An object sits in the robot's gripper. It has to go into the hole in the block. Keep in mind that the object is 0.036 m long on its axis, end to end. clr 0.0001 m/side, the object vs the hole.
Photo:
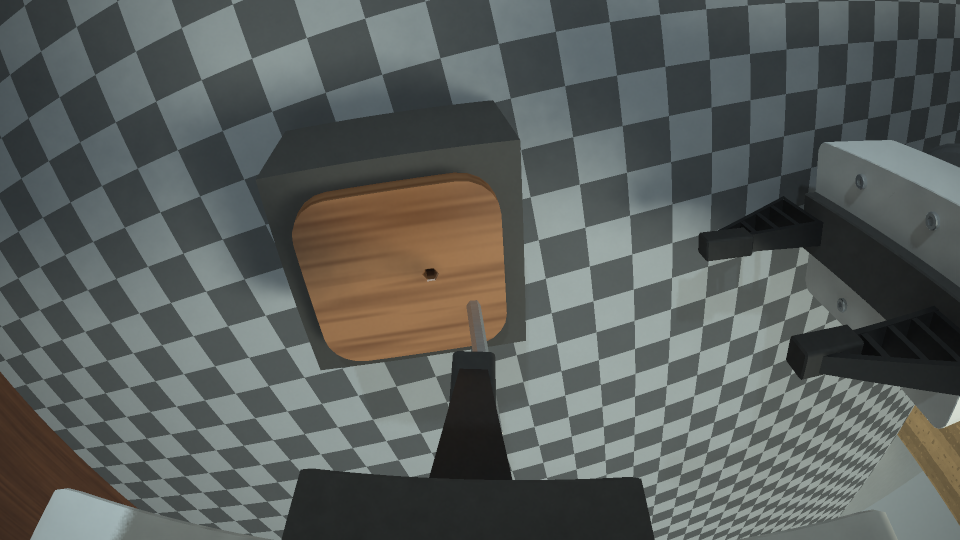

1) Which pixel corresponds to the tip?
(473, 304)

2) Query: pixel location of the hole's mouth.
(430, 274)

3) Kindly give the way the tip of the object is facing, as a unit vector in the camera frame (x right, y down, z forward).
[-0.11, -0.56, 0.82]

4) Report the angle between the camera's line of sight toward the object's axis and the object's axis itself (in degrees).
39

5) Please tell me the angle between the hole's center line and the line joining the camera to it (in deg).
35

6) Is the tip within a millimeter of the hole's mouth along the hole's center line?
no

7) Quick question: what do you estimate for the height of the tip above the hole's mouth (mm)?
11

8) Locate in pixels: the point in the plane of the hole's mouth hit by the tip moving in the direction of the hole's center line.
(466, 276)

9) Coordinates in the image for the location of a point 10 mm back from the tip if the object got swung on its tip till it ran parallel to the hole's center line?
(480, 334)

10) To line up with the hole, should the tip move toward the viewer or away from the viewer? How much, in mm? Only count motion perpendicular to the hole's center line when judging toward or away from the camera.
2 mm toward

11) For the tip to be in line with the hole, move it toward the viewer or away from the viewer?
toward
